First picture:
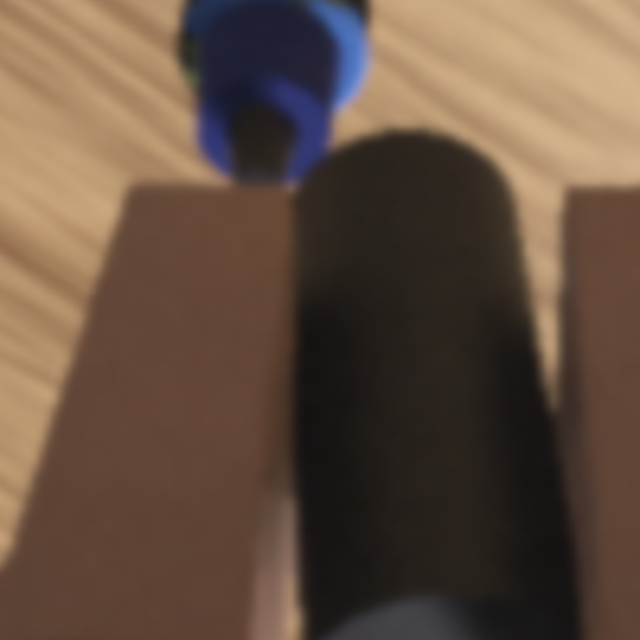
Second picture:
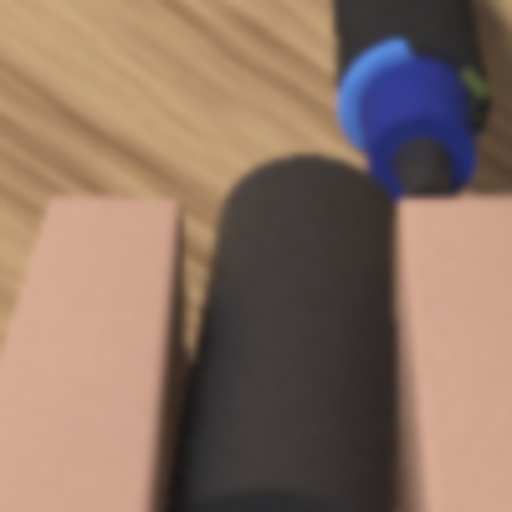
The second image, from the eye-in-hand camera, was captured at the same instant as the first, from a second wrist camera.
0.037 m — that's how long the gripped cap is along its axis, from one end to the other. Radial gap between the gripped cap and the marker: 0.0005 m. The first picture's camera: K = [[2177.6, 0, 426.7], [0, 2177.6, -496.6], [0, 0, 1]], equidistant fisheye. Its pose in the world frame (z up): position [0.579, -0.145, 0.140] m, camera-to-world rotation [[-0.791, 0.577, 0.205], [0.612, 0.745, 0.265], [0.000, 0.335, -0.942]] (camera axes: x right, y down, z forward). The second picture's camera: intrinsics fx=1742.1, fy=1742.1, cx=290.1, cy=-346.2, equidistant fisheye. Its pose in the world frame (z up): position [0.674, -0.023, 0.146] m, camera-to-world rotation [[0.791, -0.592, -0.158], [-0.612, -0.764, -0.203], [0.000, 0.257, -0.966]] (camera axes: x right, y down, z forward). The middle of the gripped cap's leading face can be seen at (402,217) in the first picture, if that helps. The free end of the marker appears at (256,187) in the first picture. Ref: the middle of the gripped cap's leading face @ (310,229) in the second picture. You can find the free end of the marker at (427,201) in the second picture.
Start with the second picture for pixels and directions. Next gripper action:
Tilt the gripped cap's tail end 4° right, pivoting on its leading end. Move the gripped cap 8.9 mm right. Then slide it straight on.
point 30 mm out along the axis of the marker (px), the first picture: (218,543)
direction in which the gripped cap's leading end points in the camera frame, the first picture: [-0.07, -0.33, 0.94]
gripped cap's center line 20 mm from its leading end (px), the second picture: (292,397)
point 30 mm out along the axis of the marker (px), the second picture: (459,458)
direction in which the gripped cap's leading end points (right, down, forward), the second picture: [0.07, -0.26, 0.96]
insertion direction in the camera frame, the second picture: [0.00, -0.26, 0.97]
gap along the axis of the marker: 3.3 mm
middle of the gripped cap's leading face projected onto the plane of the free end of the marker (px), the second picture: (310,205)
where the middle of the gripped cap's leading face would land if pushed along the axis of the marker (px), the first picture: (402,184)
